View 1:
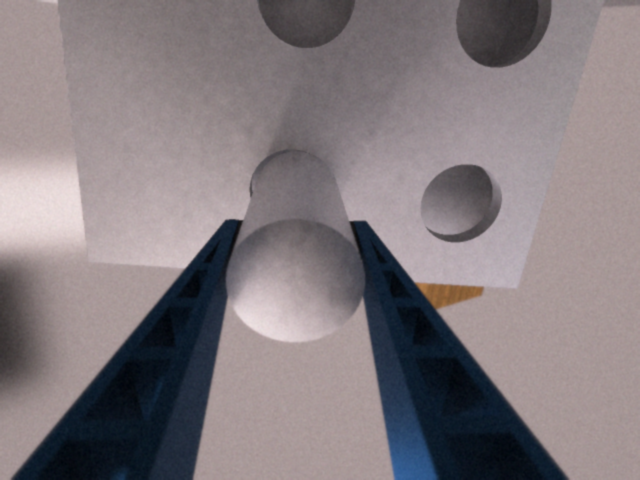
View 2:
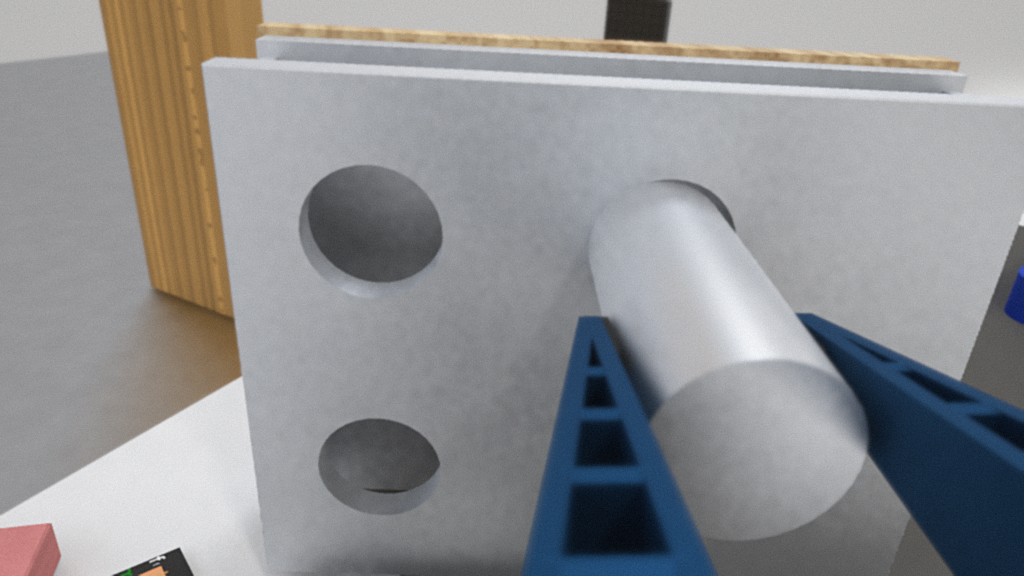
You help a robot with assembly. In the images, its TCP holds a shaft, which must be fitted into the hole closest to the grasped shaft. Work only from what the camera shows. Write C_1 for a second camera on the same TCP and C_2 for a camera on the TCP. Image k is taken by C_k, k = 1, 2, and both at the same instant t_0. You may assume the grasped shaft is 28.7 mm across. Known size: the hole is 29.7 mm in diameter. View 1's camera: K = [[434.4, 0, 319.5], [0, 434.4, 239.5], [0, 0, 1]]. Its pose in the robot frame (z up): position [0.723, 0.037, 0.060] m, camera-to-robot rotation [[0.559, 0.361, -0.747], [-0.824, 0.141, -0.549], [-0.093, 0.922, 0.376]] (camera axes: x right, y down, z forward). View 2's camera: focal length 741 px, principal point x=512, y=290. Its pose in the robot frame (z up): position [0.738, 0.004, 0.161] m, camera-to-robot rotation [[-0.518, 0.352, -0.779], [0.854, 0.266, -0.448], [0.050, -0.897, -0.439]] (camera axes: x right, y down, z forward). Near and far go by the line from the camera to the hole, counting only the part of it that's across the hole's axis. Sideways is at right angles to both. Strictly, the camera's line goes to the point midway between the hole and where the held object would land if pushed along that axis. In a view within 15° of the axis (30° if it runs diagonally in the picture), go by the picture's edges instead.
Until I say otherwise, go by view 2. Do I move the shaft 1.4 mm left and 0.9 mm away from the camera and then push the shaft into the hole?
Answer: No. That move goes the wrong way. Move the shaft 1.4 mm right and 0.9 mm away from the camera. Then push it straight in.
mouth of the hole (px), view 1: x=292, y=191
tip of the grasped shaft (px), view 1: x=296, y=192
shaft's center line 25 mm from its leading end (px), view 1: x=296, y=215
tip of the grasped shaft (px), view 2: x=657, y=247
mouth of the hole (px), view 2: x=664, y=247
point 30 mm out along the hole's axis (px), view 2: x=697, y=315
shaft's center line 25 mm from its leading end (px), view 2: x=681, y=301
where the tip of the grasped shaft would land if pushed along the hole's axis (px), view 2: x=656, y=247
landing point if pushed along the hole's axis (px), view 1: x=296, y=192
